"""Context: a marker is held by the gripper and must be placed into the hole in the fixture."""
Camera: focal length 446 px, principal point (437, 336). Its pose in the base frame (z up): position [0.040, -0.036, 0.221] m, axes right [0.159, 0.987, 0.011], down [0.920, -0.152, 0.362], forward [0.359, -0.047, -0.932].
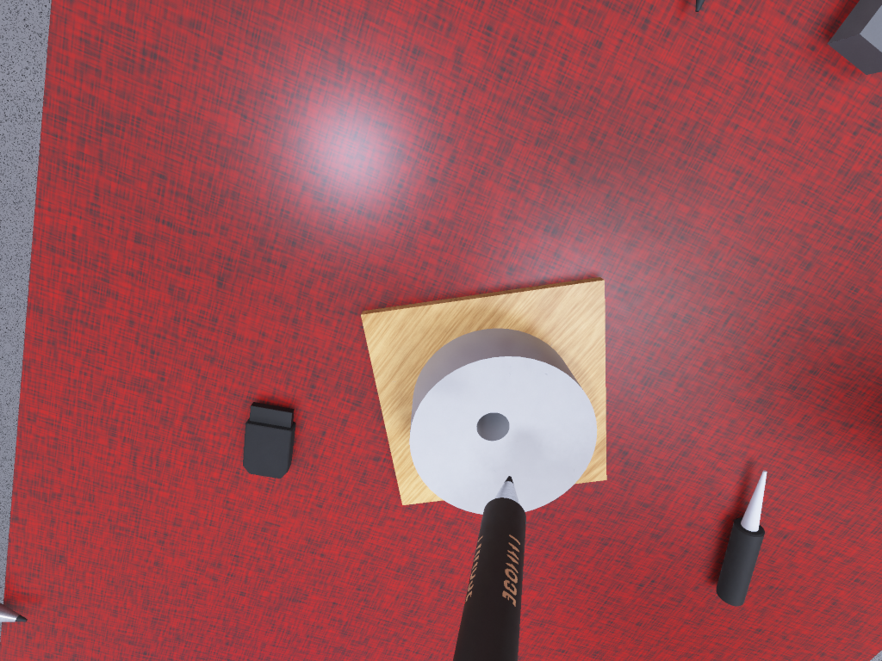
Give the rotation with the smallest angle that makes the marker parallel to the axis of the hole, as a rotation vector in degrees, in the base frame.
[-13, 8, 0]

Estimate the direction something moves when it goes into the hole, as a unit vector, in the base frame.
[0.00, 0.00, -1.00]

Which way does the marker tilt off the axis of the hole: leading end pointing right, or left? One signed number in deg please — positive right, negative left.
12

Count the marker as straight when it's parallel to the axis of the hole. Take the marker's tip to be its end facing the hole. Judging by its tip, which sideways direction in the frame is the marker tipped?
Right

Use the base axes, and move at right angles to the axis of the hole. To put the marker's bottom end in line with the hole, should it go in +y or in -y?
-y

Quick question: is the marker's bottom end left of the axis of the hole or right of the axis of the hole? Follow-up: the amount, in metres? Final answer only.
right, 0.002 m

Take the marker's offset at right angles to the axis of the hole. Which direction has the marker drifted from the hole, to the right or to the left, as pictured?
It has drifted to the right.

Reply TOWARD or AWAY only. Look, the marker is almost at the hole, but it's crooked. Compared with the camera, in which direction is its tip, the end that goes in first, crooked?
AWAY

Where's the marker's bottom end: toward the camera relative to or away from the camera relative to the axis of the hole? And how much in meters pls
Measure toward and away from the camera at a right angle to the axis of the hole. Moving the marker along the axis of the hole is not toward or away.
toward, 0.005 m

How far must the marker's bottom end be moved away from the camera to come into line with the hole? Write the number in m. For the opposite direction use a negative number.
0.005

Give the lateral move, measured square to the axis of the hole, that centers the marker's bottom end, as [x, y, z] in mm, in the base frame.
[4.9, -1.5, 0.0]
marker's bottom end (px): (509, 477)
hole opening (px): (493, 426)
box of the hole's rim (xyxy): [476, 412, 509, 440]
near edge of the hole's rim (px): (489, 413)
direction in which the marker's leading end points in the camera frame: [0.23, -0.26, 0.94]
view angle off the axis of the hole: 33°

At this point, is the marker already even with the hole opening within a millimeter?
no
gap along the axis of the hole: 0.045 m
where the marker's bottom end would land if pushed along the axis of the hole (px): (495, 418)
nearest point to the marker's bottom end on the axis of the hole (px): (507, 487)
